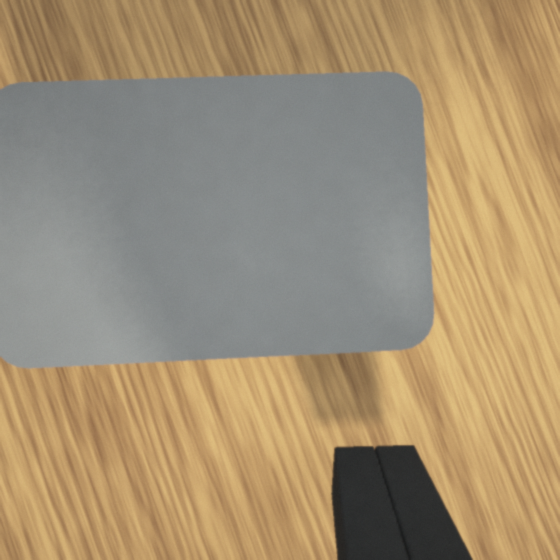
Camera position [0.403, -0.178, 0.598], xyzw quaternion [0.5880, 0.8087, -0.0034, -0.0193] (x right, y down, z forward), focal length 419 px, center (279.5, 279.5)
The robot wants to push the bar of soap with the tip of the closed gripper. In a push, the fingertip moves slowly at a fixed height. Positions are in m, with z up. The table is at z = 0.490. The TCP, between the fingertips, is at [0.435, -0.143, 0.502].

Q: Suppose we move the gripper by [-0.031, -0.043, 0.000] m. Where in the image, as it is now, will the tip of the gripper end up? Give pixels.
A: [234, 282]

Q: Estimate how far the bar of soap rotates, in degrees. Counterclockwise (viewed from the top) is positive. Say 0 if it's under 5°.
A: 0

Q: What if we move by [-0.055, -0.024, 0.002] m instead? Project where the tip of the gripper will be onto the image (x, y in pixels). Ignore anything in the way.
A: [345, 208]

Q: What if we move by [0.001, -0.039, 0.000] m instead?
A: [208, 425]
